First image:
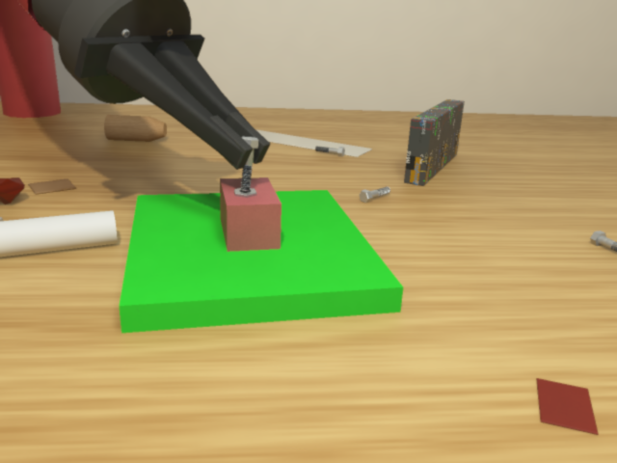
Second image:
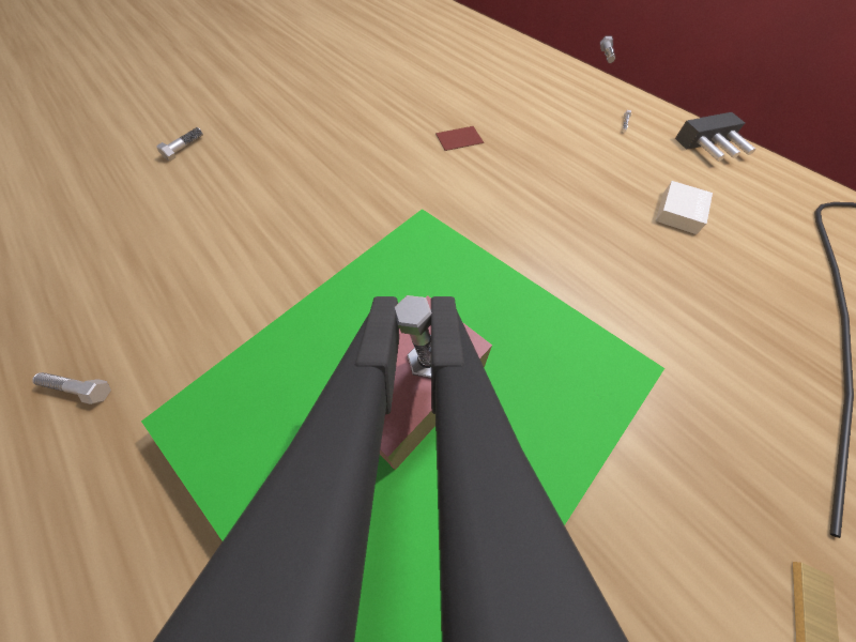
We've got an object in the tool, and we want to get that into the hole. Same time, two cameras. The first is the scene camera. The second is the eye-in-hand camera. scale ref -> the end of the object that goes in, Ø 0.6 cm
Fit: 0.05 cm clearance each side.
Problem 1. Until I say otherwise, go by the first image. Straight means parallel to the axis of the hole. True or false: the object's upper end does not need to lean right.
true
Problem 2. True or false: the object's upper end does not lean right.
false
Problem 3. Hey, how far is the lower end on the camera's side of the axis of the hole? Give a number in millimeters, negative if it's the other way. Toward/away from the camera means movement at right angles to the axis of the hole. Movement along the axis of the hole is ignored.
0.0
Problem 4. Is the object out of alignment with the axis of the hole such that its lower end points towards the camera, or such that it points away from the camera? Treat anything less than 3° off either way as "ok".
towards
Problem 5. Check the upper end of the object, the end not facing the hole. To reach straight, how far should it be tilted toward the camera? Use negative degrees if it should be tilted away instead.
6.3°
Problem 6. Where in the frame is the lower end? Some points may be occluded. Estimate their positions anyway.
[245, 190]
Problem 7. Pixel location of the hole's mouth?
[245, 190]
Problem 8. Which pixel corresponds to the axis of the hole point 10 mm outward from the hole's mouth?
[245, 174]
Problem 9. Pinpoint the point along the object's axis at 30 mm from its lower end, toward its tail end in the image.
[249, 139]
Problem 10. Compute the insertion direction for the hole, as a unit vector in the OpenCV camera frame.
[-0.04, 0.92, 0.38]
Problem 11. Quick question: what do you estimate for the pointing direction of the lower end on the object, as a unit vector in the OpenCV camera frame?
[-0.11, 0.96, 0.27]
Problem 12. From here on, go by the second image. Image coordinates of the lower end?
[427, 357]
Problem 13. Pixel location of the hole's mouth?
[427, 358]
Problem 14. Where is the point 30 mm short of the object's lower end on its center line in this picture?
[412, 311]
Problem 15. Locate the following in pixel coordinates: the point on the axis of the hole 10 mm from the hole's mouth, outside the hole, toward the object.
[427, 345]
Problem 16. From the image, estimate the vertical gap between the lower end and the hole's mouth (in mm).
0.5 mm
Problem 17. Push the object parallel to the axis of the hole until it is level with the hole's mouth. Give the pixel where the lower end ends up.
[427, 358]
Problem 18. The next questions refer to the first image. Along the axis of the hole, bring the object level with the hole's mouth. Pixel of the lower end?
[245, 190]
